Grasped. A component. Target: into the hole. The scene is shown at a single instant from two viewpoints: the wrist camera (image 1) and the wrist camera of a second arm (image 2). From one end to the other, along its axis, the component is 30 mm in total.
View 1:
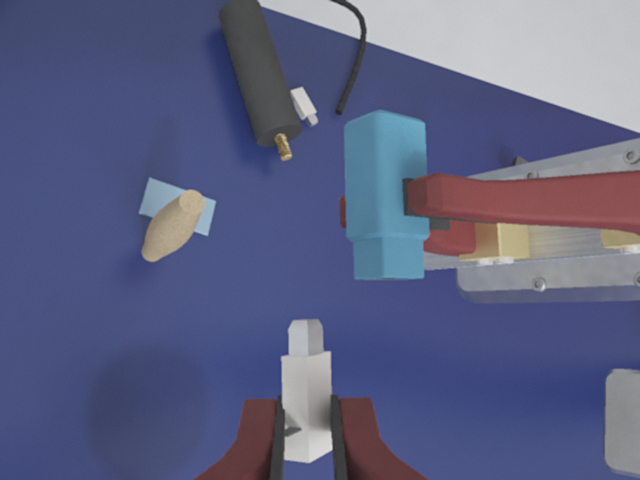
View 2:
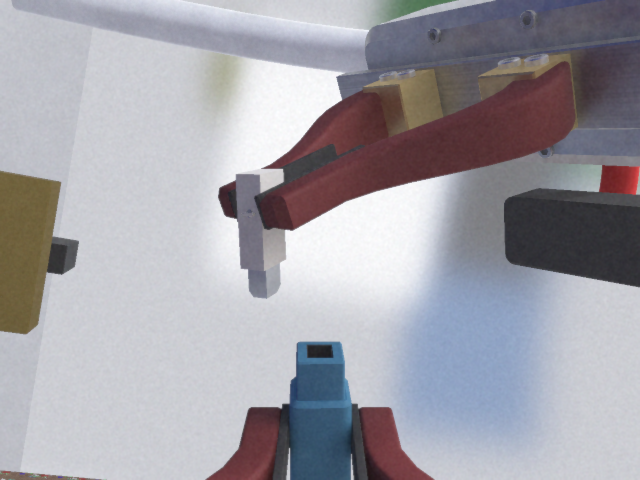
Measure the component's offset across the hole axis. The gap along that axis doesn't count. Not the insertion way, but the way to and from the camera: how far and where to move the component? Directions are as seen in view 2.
14.6 mm closer to the camera

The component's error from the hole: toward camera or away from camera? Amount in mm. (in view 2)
Away from camera, 14.6 mm.

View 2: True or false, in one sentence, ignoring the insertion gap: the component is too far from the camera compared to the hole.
True, it is too far from the camera.

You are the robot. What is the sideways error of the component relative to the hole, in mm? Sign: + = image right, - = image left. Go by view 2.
-12.4 mm

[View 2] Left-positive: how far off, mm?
12.4 mm

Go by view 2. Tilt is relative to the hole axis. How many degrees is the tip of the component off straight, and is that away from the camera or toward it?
2°, away from the camera

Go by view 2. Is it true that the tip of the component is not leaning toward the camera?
Yes
